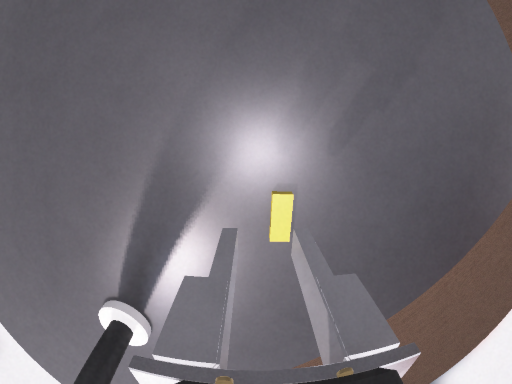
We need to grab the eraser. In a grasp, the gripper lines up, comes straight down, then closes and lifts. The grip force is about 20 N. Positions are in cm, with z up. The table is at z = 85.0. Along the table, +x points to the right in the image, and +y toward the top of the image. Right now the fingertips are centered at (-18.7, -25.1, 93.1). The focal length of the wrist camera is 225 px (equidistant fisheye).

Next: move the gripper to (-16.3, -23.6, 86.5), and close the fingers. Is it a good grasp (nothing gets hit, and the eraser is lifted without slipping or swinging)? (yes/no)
no
